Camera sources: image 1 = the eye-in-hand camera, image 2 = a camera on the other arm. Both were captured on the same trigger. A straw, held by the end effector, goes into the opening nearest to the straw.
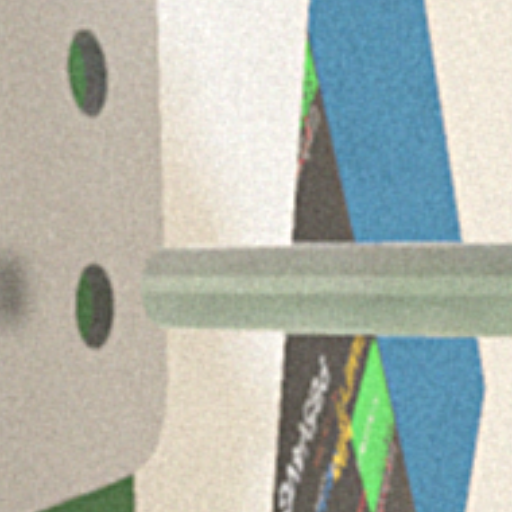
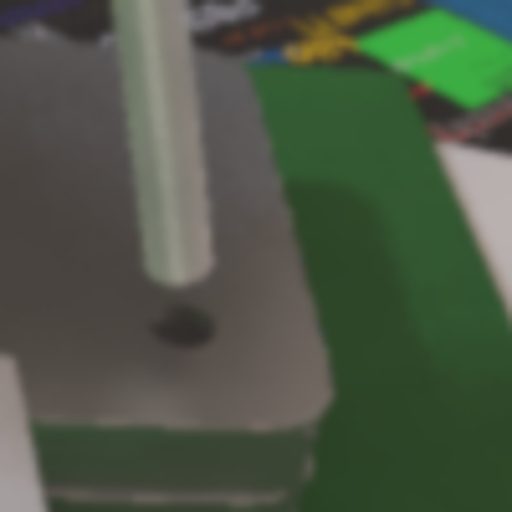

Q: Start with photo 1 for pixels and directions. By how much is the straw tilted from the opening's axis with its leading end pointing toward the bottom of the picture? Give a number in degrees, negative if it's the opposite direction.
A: -1
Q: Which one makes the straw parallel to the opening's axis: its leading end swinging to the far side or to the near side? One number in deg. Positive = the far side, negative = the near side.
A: -12
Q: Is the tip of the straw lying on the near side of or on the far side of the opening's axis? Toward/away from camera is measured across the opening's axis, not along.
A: Near side
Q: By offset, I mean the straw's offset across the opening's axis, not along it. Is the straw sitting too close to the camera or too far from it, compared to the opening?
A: Too close
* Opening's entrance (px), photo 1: x=95, y=306
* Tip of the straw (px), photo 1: x=166, y=287
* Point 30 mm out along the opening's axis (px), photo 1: x=316, y=303
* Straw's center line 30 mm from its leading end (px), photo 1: x=381, y=289
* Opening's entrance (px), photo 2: x=182, y=325
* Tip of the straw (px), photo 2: x=179, y=264
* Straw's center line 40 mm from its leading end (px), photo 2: x=154, y=46
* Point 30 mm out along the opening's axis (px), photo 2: x=206, y=172
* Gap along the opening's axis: 10.8 mm
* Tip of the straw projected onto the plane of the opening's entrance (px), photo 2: x=171, y=316
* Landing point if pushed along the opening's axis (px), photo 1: x=88, y=289
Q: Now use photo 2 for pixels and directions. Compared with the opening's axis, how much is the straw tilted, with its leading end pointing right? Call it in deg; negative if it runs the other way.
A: +12
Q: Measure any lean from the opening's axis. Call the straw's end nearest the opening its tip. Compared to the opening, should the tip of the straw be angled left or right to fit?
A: Left.
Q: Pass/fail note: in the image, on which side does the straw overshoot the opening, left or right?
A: Left
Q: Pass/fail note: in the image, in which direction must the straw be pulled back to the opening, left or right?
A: Right
